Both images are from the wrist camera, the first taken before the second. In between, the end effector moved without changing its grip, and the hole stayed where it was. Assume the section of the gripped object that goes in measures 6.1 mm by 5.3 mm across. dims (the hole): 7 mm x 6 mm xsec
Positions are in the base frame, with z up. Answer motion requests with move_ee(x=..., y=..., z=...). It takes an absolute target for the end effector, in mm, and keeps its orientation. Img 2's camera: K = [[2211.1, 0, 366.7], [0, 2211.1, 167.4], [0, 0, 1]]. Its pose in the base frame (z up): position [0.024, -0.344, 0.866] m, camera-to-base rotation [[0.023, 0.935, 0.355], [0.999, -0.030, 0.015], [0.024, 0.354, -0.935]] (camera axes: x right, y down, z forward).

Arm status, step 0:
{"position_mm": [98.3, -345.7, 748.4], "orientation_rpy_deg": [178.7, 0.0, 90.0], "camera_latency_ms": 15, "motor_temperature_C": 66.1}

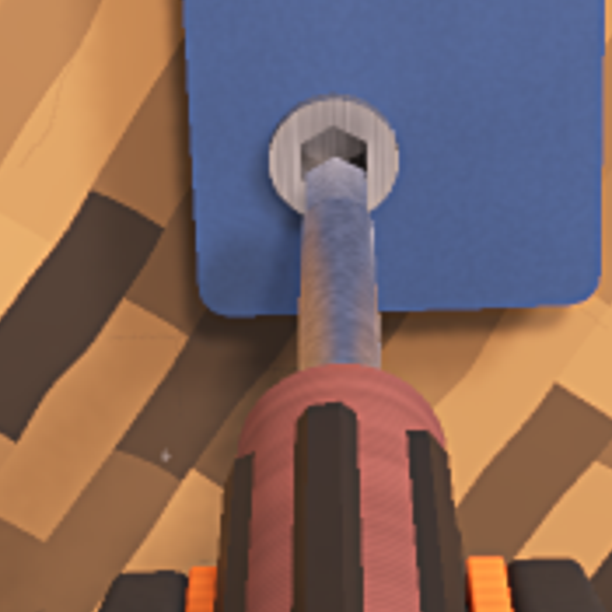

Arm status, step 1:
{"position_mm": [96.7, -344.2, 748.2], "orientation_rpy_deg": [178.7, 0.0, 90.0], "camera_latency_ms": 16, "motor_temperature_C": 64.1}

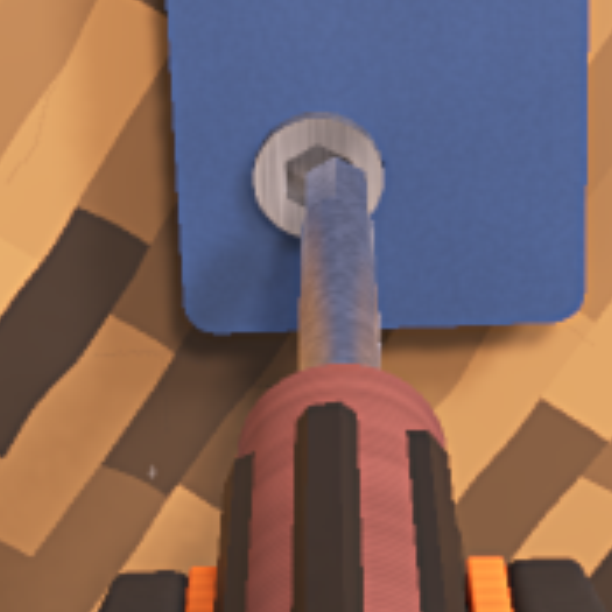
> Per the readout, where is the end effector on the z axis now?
748.2
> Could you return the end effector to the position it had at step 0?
move_ee(x=98.3, y=-345.7, z=748.4)
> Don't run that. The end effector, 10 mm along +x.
move_ee(x=106.7, y=-344.2, z=748.2)
